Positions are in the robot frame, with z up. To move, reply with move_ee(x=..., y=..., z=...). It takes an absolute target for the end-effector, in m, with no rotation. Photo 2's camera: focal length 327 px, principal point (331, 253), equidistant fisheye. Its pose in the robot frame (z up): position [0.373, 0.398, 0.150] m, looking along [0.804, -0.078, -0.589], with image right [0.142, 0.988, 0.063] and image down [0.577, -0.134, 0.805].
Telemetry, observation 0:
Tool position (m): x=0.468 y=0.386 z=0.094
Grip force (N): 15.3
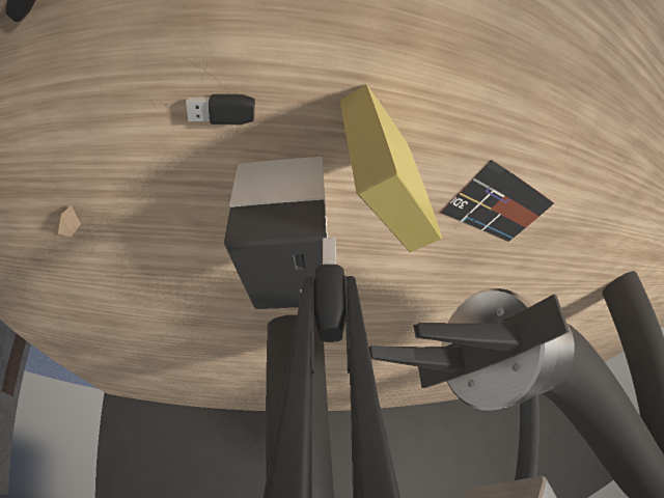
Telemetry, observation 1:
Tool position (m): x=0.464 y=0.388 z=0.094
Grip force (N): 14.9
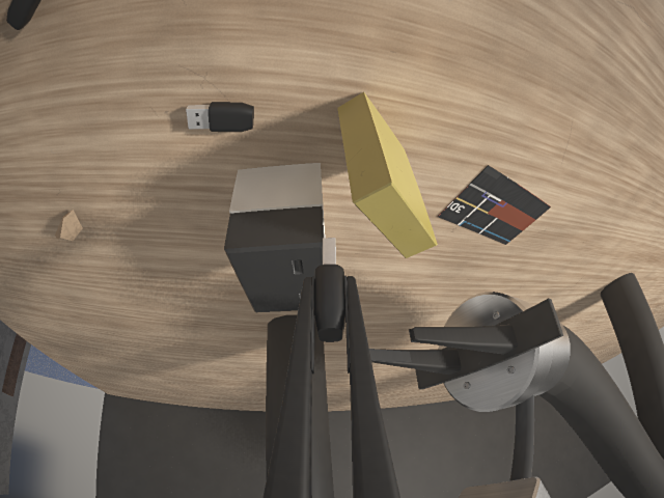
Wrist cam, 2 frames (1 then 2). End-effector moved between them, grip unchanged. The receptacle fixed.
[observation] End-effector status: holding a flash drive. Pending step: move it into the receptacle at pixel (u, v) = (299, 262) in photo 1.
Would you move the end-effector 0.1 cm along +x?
move_ee(x=0.465, y=0.388, z=0.094)
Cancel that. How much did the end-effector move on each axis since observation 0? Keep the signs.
x=-0.004 y=0.002 z=0.000
